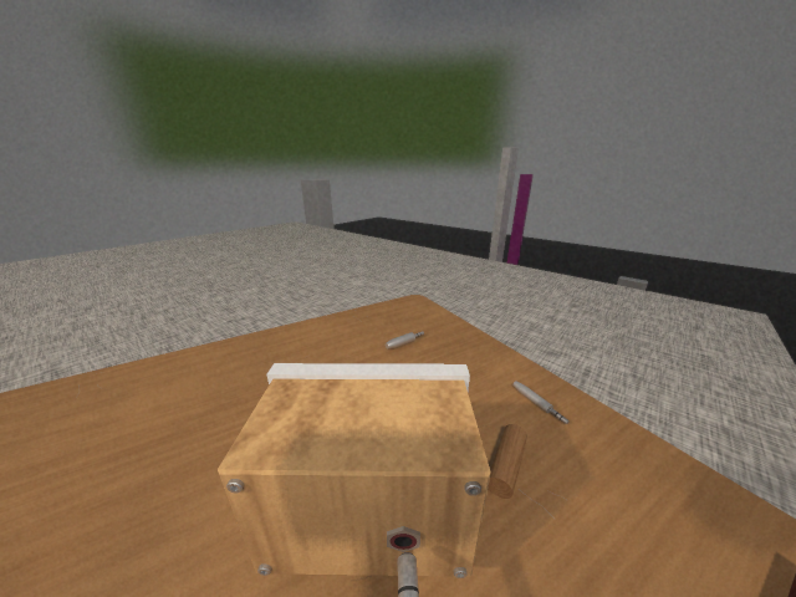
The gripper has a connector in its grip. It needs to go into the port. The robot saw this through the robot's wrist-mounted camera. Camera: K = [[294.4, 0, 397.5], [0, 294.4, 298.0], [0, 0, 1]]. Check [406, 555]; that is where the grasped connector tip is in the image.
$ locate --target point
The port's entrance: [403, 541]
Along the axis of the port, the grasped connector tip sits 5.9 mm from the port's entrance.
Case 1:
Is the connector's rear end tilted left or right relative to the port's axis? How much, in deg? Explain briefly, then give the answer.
Tip at [406, 555]
10 mm back along its center line: [408, 595]
If it were straight, that would be at [407, 595]
The difference has a component of 1.5 px right
At about 3.27 px/mm, that's 1.5 / 3.27 = 0.5 mm
Its rear end leans asin(0.5 / 10) = 3° that way, so its tip points left
Answer: Right, 3 degrees
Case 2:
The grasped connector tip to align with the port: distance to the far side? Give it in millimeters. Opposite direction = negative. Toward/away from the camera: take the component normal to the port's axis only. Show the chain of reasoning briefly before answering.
Tip at [406, 555], port at [403, 541]
Gap along the axis ≈ 5.9 mm
Pushed straight in, it lands at [406, 535]
Its miss has a component of 5.9 px to the near side
Scale that way ≈ 1.63 px/mm
Offset = 5.9 / 1.63 = 3.6 mm
Answer: +3.6
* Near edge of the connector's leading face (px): [406, 552]
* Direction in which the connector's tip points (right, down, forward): [-0.03, -0.41, 0.91]
